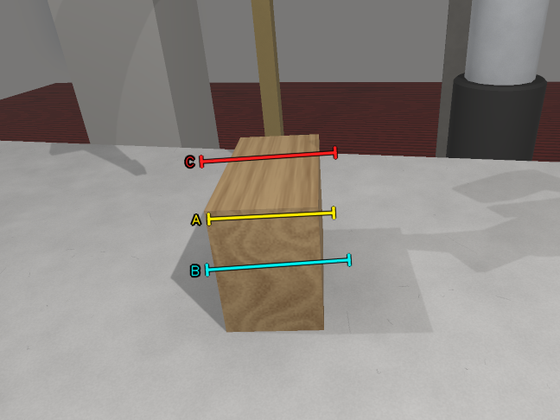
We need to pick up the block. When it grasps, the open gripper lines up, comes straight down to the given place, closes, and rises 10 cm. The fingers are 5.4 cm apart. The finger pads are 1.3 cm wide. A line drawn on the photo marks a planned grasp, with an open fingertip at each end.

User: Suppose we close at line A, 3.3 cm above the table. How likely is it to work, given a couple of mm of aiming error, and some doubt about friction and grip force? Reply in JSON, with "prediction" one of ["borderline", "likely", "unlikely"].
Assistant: {"prediction": "likely"}
